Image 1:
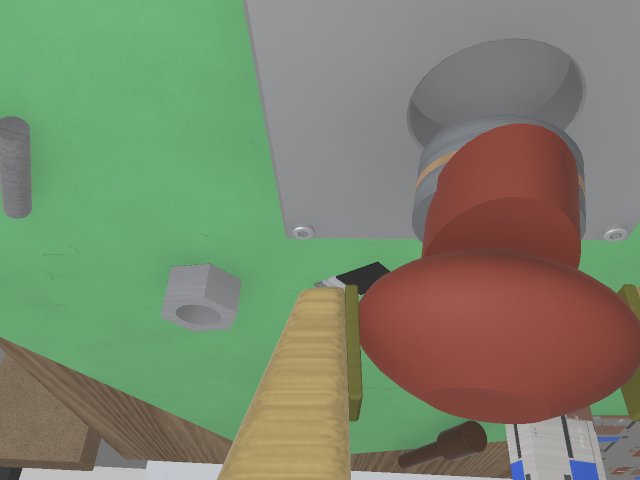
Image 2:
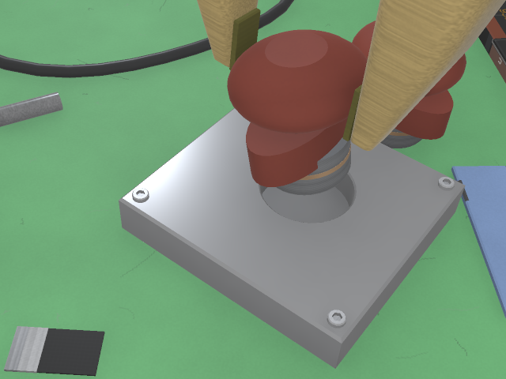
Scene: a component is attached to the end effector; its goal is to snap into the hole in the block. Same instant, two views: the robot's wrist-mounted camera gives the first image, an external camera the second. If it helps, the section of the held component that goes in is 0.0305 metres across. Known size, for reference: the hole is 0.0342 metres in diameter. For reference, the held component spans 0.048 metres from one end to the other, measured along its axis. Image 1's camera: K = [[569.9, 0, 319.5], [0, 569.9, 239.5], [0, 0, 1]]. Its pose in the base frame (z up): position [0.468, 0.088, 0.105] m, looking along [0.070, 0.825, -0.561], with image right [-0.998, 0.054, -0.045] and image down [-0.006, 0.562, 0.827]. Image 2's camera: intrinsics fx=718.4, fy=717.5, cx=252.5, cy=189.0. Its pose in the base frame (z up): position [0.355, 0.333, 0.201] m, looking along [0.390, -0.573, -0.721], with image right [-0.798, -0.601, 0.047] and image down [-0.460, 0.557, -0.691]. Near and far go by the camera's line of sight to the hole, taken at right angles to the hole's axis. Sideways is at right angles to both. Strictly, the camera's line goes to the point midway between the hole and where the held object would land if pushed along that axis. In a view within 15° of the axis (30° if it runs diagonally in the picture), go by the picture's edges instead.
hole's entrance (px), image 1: [493, 112]
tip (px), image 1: [498, 164]
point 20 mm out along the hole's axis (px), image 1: [507, 187]
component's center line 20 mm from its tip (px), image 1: [493, 252]
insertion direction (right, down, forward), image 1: [0.04, -0.83, 0.56]
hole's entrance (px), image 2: [307, 186]
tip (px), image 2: [306, 165]
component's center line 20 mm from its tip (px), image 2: [302, 120]
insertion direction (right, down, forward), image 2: [-0.05, 0.69, 0.72]
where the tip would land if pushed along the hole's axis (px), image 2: [303, 189]
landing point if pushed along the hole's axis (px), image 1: [490, 120]
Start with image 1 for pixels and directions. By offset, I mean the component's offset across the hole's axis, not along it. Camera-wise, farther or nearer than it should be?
Farther
